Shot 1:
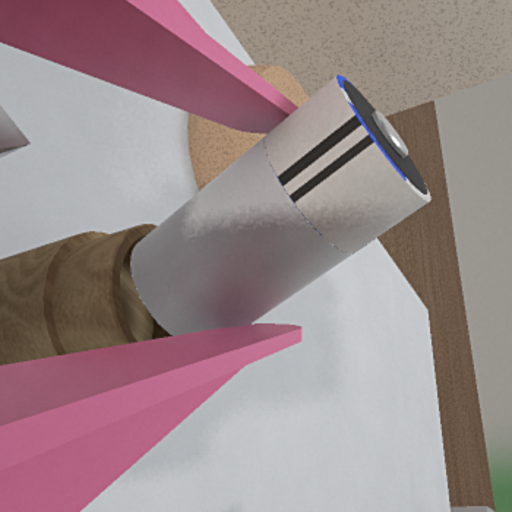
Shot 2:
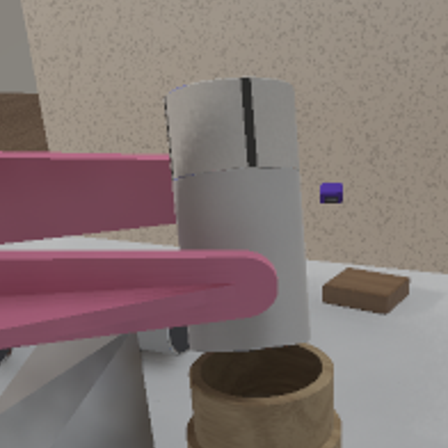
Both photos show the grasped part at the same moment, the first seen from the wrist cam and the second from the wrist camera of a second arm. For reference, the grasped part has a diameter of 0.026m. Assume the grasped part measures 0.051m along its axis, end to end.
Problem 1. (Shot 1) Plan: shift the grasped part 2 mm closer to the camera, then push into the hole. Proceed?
Not yet. That move goes the wrong way. Swing the grasped part's back end 20° down in the image, pivoting on its leading end. Move the grasped part 2 mm farther from the camera. Then guide it straight in.
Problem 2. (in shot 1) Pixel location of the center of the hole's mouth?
(165, 297)
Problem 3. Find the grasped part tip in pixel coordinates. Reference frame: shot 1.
(180, 292)
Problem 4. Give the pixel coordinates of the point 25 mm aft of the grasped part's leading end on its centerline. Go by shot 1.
(274, 221)
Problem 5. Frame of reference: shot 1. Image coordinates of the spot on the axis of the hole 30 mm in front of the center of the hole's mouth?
(294, 266)
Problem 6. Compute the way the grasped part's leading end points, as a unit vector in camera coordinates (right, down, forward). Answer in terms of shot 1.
[-0.75, 0.54, 0.38]
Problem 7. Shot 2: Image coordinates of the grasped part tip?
(250, 345)
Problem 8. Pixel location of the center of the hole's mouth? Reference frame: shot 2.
(261, 367)
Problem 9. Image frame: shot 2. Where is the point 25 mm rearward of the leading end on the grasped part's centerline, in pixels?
(240, 223)
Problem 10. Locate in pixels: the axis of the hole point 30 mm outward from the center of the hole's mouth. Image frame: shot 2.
(255, 230)
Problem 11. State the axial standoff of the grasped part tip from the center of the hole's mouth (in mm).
6
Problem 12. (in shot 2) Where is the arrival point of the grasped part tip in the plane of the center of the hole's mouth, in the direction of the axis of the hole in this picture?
(251, 368)
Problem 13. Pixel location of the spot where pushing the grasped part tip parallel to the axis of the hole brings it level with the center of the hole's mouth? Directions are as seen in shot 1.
(158, 298)
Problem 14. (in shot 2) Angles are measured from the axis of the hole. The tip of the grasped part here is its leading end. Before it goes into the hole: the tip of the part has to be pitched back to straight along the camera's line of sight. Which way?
Away from the lens
